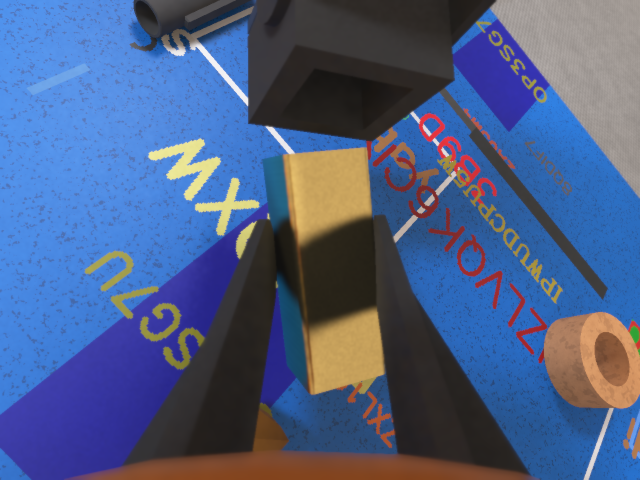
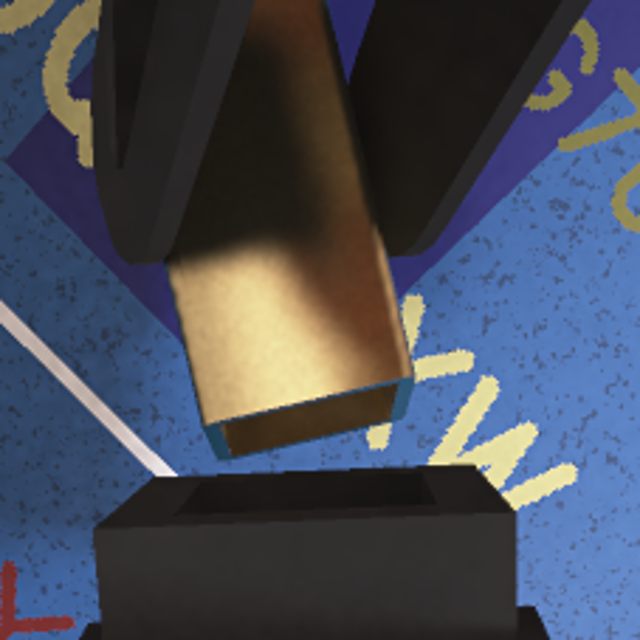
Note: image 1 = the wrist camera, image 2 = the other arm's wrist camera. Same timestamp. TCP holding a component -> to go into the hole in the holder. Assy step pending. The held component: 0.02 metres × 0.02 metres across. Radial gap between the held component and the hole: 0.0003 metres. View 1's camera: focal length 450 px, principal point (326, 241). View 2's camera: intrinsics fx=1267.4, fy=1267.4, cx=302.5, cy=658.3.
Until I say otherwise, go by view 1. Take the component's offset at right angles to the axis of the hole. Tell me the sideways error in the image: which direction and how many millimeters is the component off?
Left, 7 mm
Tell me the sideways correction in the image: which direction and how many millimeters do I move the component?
Right, 7 mm
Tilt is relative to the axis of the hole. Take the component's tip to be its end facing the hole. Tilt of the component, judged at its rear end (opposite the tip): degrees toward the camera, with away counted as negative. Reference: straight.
-19°
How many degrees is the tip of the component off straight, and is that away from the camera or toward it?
19°, toward the camera
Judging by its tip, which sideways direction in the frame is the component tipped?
Left
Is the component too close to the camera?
No.
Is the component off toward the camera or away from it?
away
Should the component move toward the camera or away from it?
toward
